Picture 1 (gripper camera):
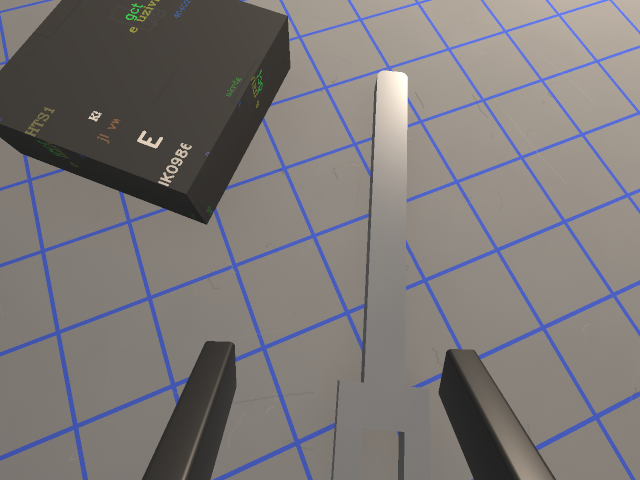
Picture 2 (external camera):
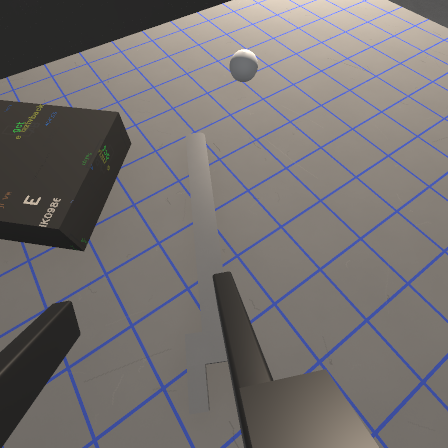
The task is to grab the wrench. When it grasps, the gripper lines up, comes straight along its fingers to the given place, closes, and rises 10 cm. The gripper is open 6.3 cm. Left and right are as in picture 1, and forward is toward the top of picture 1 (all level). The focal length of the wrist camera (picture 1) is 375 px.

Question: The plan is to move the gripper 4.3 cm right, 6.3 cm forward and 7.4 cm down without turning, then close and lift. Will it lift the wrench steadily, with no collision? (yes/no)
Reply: yes
